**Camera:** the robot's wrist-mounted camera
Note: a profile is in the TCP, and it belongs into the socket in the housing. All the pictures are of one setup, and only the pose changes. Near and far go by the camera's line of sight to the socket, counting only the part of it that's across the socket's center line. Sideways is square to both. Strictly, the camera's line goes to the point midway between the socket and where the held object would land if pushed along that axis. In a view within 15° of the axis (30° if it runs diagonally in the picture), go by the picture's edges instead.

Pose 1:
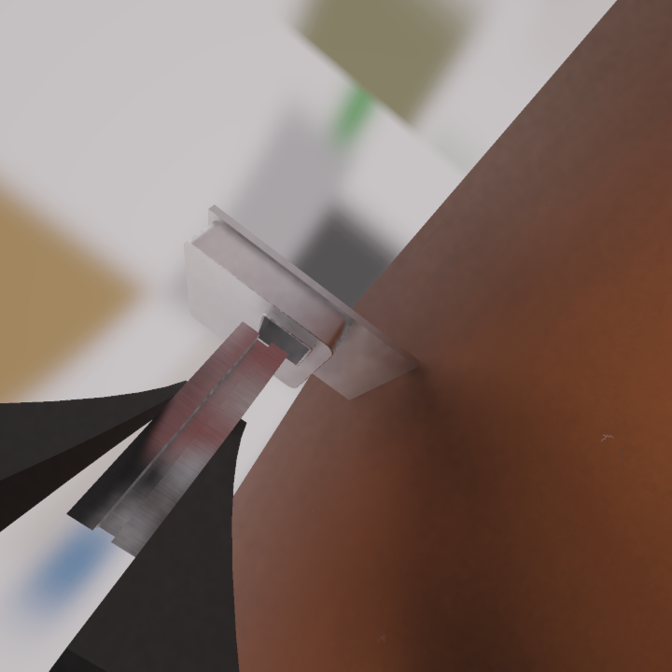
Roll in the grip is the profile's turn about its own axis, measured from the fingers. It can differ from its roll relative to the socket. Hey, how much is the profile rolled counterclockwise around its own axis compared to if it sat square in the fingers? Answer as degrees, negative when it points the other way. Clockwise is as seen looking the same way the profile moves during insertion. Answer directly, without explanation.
0
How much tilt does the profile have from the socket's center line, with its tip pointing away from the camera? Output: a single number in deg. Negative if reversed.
0
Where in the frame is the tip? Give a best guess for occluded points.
[261, 347]
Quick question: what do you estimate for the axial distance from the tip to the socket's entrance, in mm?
9.4

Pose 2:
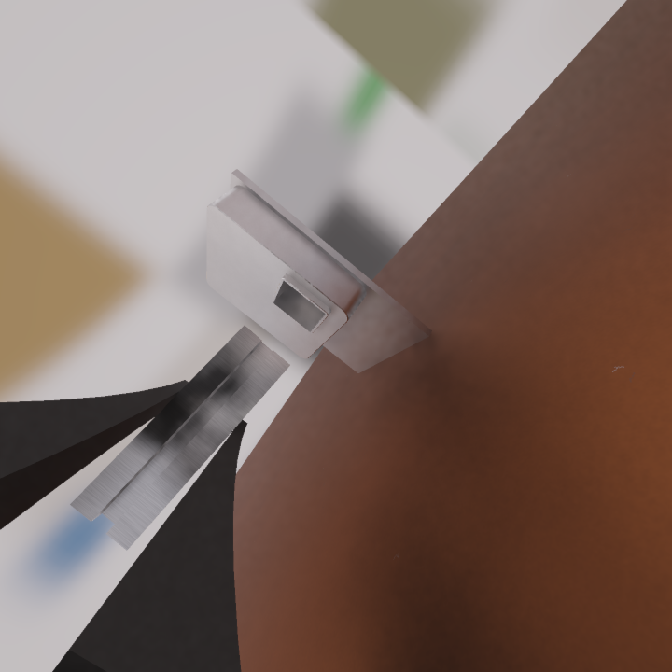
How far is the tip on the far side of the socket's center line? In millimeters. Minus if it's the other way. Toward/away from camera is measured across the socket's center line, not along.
-5.7
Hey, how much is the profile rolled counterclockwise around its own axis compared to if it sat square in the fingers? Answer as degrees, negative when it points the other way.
1
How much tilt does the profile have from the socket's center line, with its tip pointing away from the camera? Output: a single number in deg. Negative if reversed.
-15
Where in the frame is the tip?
[268, 348]
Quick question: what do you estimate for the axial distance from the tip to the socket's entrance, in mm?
34.0

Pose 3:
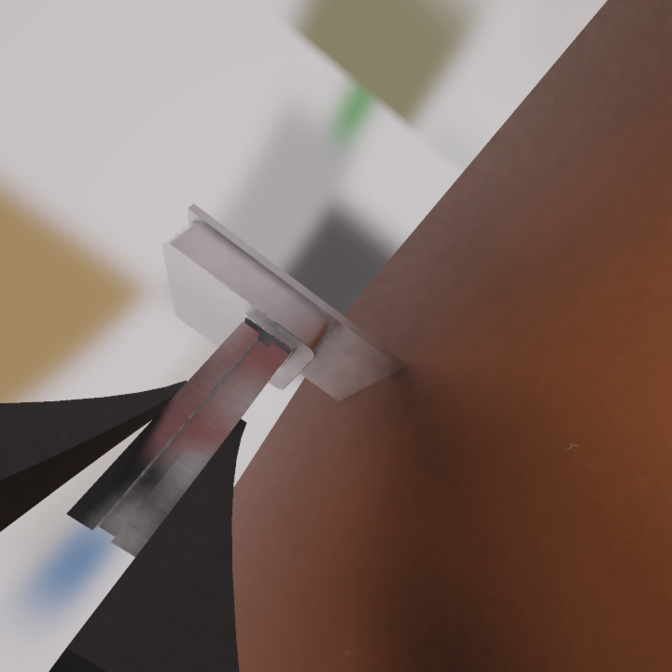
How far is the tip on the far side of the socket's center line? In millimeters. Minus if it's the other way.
0.0
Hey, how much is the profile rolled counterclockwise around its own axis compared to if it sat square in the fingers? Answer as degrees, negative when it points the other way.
0
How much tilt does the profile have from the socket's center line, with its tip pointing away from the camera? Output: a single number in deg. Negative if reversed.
0
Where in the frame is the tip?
[261, 347]
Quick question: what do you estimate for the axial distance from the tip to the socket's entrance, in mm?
2.8

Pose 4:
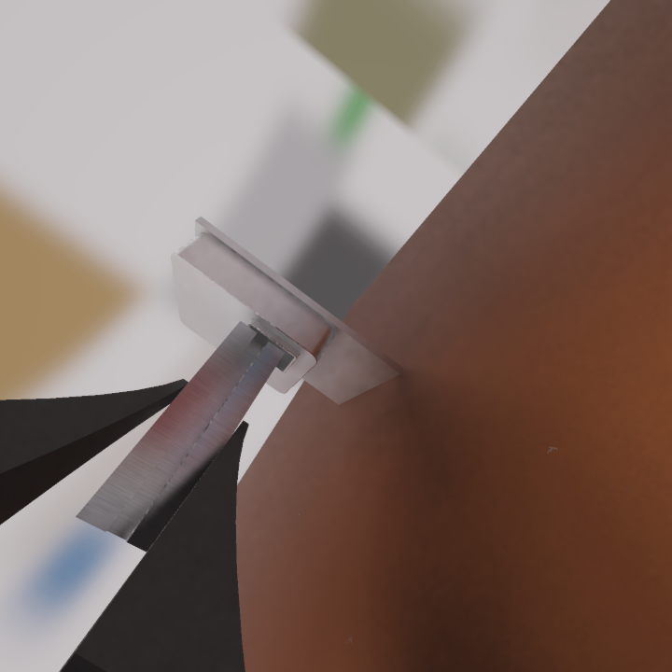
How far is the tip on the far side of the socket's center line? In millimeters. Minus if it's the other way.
-0.1
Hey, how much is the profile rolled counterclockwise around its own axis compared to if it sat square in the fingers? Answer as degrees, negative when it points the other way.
-7
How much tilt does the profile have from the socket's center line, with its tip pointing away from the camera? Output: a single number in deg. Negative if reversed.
9
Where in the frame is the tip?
[253, 347]
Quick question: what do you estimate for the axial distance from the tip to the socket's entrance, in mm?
4.0

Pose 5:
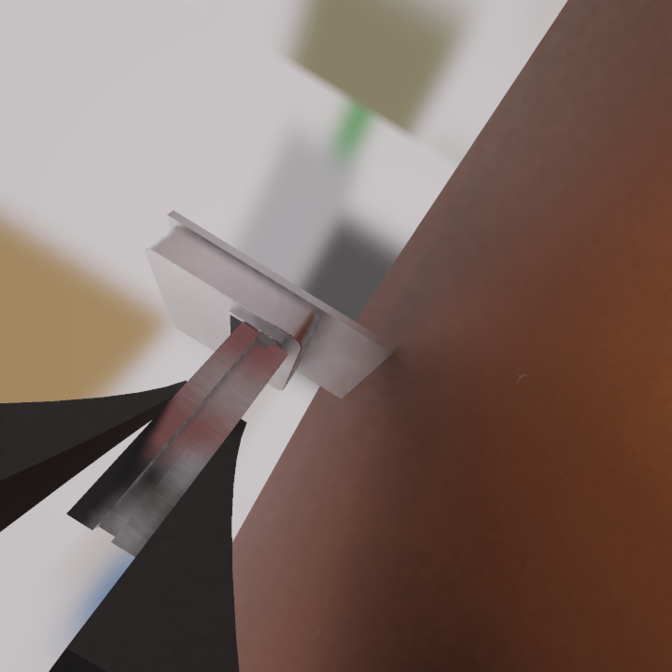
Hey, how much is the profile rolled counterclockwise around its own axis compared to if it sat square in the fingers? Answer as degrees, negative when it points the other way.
0
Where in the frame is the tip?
[261, 347]
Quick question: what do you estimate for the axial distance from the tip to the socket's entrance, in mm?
1.3

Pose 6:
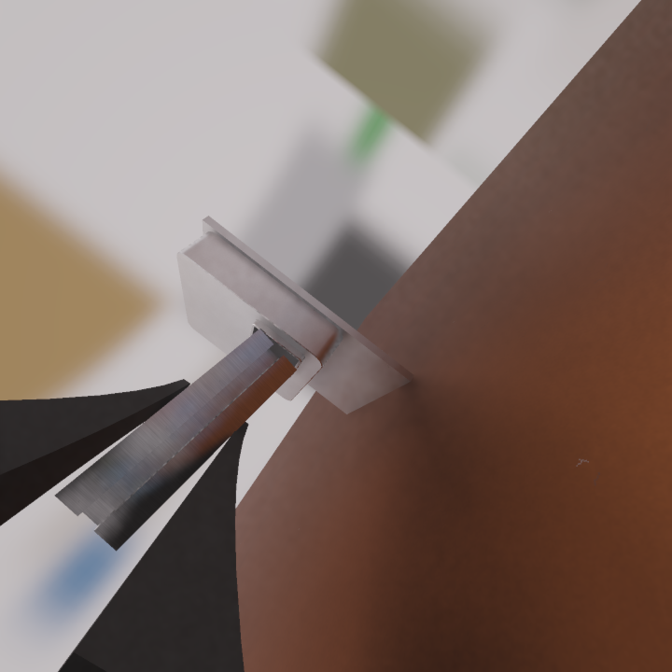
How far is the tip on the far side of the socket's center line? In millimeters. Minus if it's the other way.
0.2
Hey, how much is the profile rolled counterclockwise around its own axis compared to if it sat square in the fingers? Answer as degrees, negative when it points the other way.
-9
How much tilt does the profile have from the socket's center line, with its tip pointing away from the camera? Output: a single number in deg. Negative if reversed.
1
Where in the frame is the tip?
[270, 355]
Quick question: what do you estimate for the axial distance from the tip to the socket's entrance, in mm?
1.8

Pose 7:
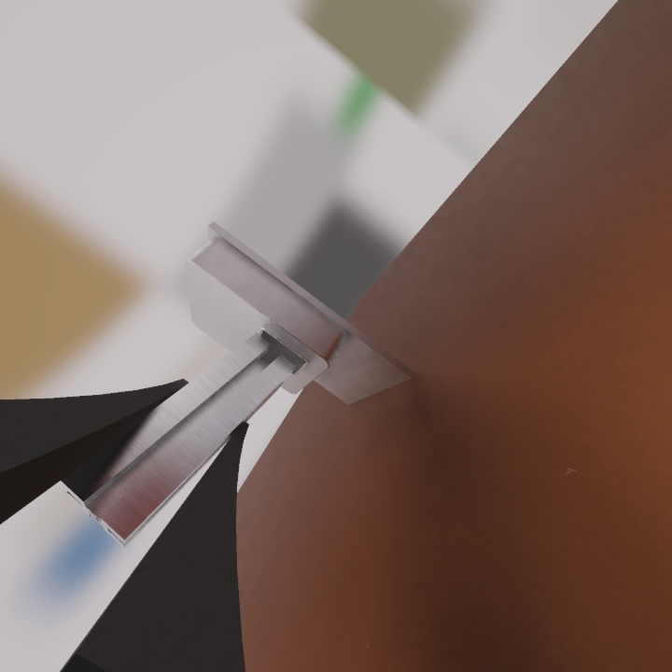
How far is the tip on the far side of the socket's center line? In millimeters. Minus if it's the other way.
3.7
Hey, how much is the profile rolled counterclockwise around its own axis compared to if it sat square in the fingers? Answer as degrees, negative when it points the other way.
1
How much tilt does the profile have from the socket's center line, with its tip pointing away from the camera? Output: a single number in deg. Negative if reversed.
17
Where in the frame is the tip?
[267, 362]
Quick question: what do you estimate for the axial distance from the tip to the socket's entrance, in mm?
7.6

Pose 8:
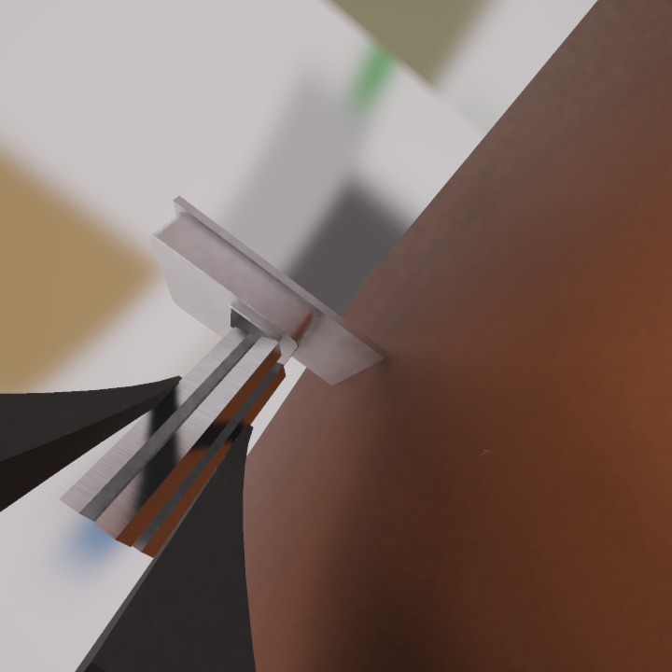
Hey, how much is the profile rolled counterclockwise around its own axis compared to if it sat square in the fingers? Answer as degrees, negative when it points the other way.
30
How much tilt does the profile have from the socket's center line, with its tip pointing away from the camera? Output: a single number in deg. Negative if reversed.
14
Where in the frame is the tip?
[261, 352]
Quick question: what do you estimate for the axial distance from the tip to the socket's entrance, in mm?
6.4
